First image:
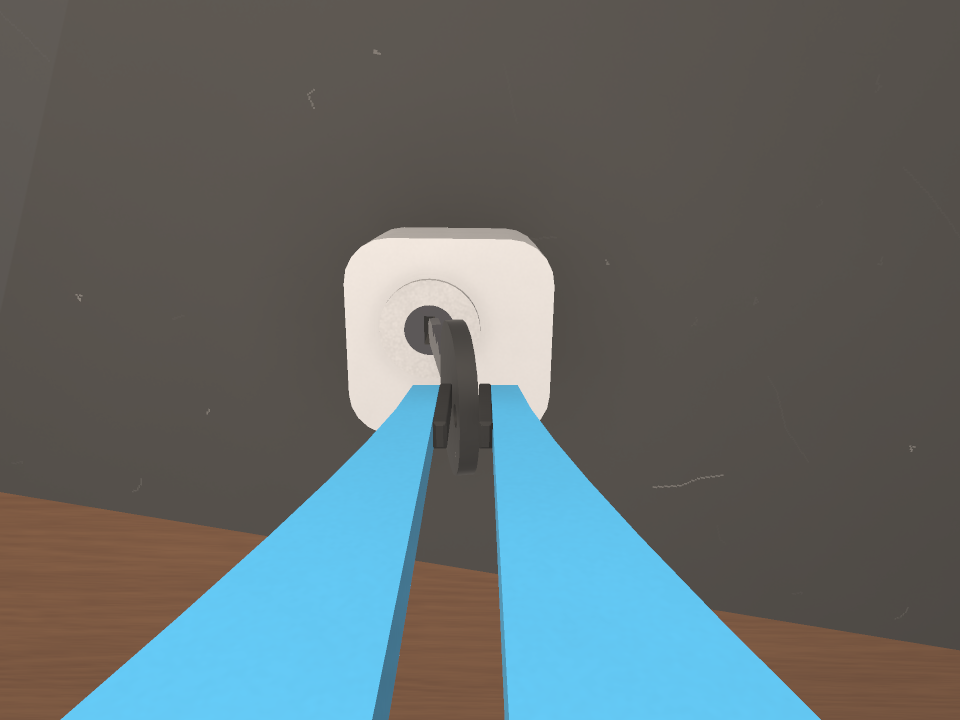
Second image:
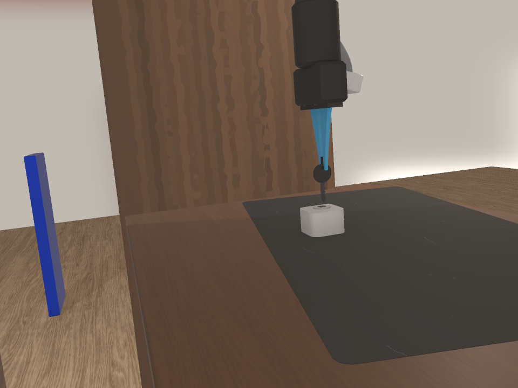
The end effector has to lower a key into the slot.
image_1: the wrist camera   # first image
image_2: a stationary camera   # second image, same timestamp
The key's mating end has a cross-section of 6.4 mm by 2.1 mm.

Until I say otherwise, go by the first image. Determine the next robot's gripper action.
Swing the key's back end 10 degrees left and 4 degrees up in the image, pivoting on its tip. Move the key 1.2 mm left and 2.3 mm down in the image. Then slide it straight in.
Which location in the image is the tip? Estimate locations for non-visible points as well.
[432, 326]
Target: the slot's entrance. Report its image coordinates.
[429, 330]
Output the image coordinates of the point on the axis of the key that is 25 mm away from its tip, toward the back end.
[445, 363]
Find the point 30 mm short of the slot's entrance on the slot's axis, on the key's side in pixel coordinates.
[418, 365]
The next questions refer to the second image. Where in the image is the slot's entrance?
[321, 206]
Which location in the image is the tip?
[323, 201]
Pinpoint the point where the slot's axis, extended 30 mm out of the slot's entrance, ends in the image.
[320, 185]
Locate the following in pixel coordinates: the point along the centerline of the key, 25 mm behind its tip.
[322, 184]
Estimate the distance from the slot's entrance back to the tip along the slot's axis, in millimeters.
6.3
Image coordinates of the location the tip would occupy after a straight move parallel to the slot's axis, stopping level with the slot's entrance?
[323, 206]
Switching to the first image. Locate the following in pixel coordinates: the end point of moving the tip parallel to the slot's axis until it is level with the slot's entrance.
[434, 321]
